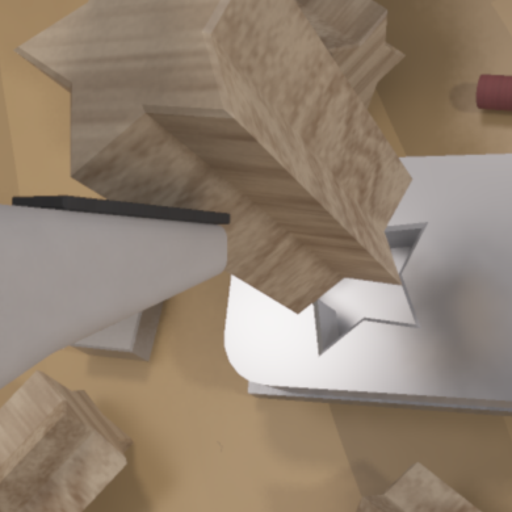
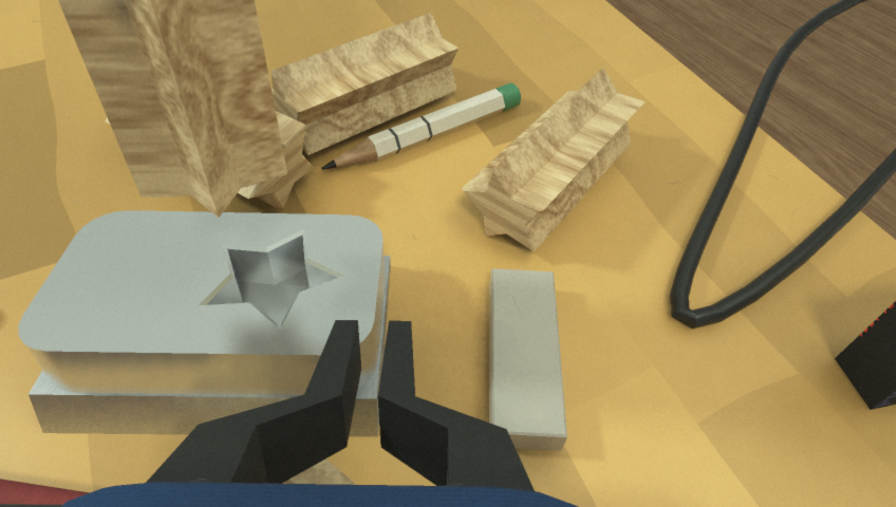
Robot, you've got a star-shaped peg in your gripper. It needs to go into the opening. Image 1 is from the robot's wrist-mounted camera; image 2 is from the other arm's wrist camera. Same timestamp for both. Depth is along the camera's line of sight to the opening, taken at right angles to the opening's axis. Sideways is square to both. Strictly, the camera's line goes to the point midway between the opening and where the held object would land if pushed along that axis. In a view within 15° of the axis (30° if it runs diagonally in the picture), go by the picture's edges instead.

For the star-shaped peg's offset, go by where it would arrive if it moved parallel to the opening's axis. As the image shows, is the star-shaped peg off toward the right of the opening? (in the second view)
No

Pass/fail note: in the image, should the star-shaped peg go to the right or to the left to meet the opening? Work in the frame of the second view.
To the right

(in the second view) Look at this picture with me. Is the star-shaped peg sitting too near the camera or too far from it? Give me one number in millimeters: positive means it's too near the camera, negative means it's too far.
-2.9 mm

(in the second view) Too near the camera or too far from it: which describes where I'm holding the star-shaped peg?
Too far from it.

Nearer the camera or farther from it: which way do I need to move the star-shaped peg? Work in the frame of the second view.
Nearer the camera.
